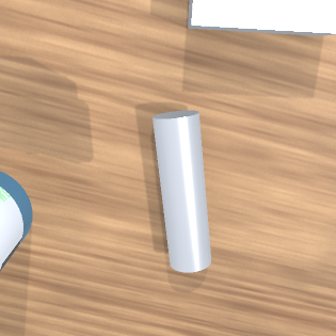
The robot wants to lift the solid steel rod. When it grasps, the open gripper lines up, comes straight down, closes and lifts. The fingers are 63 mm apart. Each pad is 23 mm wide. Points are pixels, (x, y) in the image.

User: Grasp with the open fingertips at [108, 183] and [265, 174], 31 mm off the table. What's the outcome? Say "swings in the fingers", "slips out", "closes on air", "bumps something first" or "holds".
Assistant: closes on air
